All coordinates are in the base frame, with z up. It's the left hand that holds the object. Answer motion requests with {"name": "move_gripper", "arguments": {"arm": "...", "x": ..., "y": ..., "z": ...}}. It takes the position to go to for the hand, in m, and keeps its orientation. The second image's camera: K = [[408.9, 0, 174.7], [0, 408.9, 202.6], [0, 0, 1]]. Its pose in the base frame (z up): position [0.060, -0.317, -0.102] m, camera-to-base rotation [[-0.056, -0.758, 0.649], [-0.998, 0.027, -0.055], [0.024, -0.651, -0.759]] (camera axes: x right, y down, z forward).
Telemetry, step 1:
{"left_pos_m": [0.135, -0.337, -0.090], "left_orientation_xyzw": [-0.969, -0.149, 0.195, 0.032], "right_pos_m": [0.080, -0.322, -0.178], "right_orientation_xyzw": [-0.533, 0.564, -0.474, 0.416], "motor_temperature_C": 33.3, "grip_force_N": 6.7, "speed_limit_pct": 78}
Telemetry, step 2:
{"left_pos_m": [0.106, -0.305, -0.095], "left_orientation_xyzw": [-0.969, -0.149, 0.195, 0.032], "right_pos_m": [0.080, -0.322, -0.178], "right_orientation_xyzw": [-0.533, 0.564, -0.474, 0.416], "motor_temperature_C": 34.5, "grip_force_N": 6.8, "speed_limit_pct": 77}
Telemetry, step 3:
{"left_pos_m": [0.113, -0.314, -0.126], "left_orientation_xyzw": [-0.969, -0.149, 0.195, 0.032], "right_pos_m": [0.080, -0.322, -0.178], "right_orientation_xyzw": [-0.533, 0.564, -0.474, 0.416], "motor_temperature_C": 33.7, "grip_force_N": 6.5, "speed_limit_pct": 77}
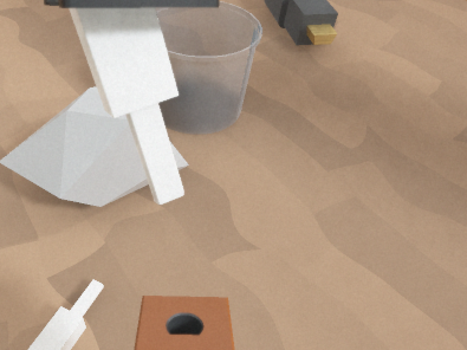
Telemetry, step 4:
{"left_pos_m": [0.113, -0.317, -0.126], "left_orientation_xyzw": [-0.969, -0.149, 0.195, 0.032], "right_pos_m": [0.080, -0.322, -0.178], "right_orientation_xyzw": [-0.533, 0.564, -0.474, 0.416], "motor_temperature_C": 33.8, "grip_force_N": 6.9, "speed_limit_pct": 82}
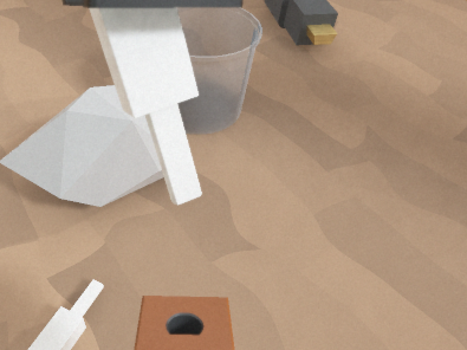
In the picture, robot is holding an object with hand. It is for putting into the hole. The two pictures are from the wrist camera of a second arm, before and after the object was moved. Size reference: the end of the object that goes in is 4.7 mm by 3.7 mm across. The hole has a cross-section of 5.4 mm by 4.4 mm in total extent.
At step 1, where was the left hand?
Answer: [0.135, -0.337, -0.090]

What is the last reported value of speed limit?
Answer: 82%

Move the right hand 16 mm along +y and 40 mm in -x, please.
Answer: {"name": "move_gripper", "arguments": {"arm": "right", "x": 0.040, "y": -0.306, "z": -0.178}}

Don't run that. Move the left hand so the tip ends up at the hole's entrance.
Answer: {"name": "move_gripper", "arguments": {"arm": "left", "x": 0.099, "y": -0.316, "z": -0.141}}
